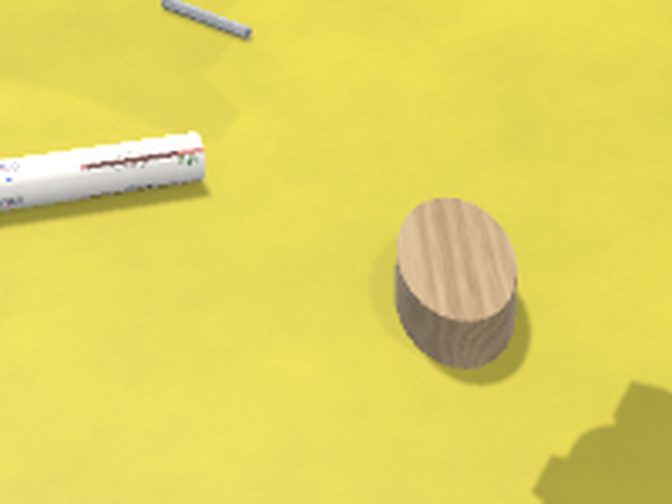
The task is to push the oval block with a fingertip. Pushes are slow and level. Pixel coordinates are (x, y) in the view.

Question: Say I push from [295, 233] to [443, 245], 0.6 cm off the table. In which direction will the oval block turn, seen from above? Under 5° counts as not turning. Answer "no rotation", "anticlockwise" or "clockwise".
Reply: clockwise
